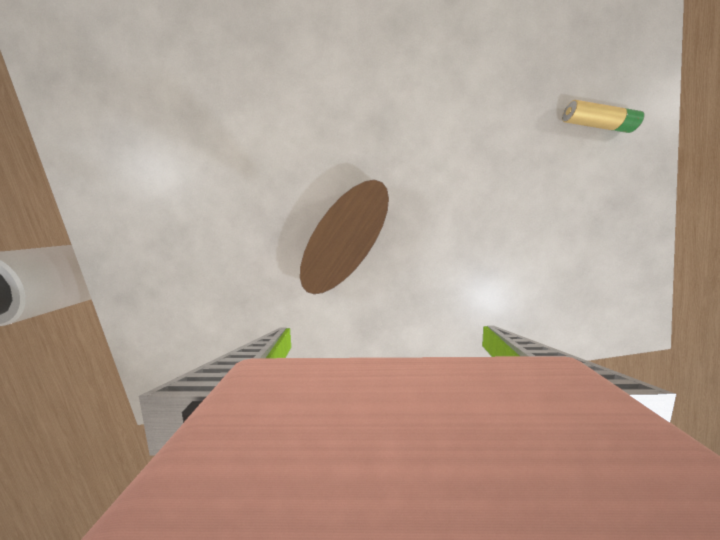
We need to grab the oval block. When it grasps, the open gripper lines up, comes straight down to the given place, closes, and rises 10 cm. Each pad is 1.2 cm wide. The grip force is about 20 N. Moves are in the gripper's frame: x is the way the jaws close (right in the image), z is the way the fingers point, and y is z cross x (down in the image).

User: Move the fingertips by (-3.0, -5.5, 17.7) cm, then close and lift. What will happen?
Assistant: It's held firmly, and lifts cleanly.
